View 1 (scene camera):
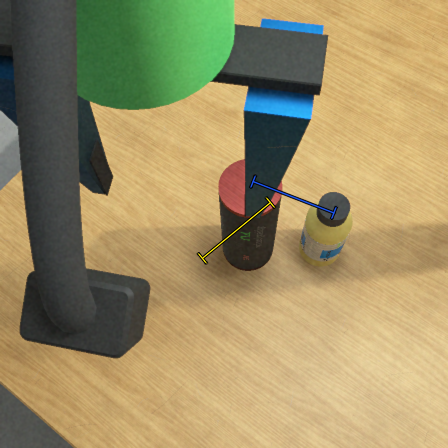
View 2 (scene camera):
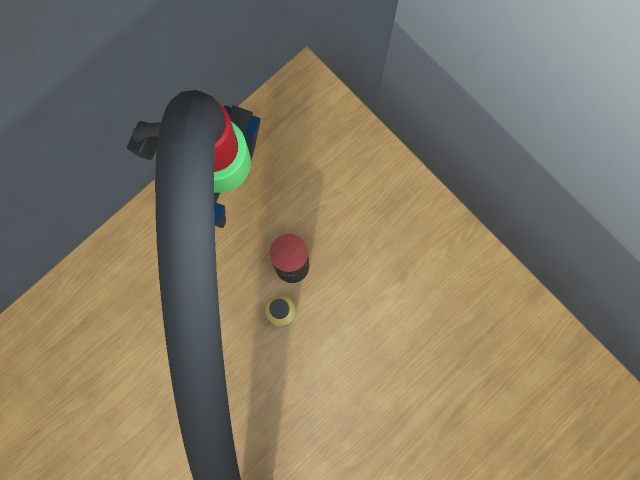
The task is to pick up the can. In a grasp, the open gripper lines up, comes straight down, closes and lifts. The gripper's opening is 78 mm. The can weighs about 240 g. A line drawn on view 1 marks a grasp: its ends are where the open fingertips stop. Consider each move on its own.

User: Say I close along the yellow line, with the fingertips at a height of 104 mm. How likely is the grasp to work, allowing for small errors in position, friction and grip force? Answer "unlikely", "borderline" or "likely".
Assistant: unlikely

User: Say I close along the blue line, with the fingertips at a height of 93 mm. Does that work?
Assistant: No
